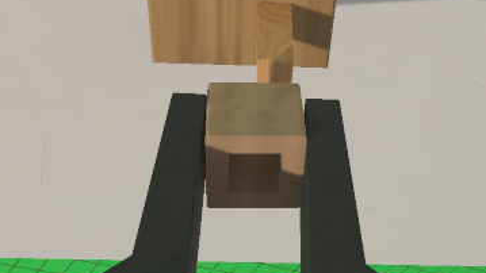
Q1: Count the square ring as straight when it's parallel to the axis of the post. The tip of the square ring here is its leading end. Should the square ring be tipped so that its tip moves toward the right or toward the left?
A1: Its tip should move toward the right.

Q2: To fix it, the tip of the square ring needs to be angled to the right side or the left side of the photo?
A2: It needs to be angled to the right side.

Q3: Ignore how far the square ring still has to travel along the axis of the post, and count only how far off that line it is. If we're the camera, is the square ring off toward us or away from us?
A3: toward us

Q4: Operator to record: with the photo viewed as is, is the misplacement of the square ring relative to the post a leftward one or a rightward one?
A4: Leftward

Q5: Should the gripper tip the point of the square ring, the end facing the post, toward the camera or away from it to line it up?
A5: Toward the camera
